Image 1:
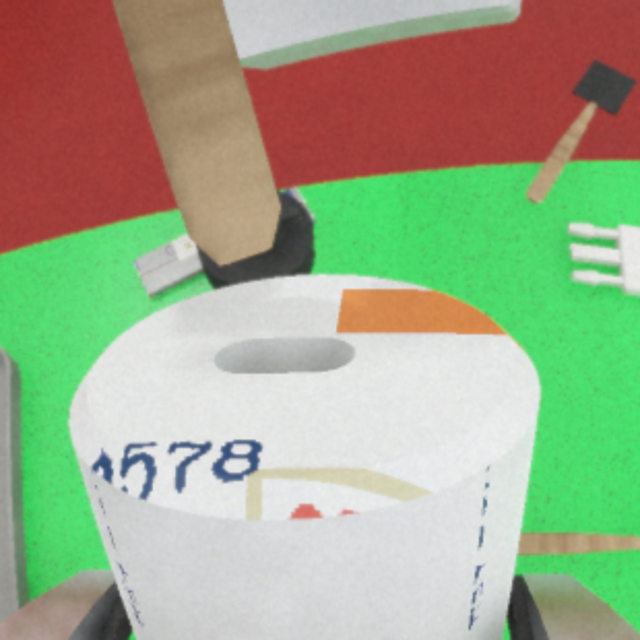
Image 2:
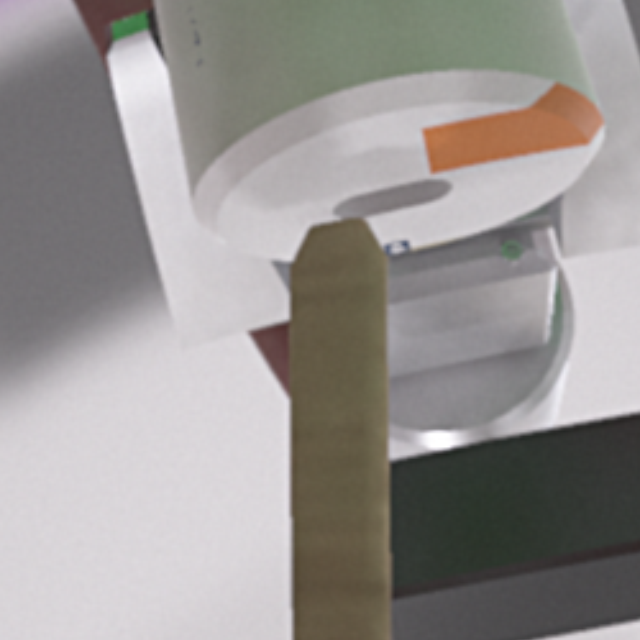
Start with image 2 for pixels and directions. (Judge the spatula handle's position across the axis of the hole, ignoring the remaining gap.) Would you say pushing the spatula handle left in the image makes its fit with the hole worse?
Yes
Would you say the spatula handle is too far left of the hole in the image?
Yes
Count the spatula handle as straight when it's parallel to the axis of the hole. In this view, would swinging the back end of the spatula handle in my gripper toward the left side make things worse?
Yes
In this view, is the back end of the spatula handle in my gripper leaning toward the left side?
Yes
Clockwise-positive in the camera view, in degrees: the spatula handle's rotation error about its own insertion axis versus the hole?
-19°
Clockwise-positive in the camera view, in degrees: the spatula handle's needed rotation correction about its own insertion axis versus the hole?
19°
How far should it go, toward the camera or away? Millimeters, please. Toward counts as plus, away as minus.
-12.3 mm
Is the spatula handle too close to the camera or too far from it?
Too close
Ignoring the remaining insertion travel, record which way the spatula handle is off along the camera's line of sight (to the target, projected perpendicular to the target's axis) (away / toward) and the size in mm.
Toward, 12.3 mm
